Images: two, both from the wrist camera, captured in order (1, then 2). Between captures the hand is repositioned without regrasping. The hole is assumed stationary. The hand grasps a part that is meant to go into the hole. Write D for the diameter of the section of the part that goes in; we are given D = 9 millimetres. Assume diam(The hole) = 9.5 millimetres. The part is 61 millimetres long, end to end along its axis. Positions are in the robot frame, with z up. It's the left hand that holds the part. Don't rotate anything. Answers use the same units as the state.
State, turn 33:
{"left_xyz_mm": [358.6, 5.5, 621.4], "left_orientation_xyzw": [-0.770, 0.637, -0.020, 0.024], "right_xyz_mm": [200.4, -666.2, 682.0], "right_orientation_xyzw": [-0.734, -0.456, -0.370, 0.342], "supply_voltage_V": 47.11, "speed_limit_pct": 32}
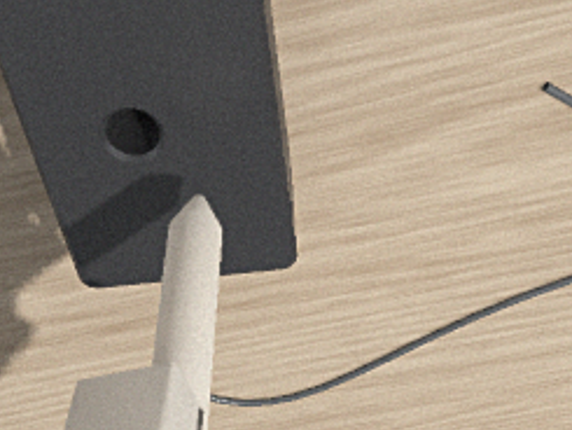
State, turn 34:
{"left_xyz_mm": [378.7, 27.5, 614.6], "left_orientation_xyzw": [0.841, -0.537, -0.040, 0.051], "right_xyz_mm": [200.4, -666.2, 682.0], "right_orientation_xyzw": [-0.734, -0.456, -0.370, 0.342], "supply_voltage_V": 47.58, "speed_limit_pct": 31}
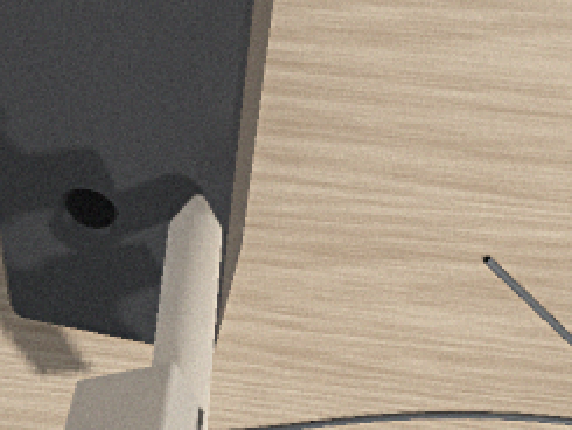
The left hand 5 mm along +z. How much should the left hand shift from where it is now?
[0.0, 0.0, 5.0]
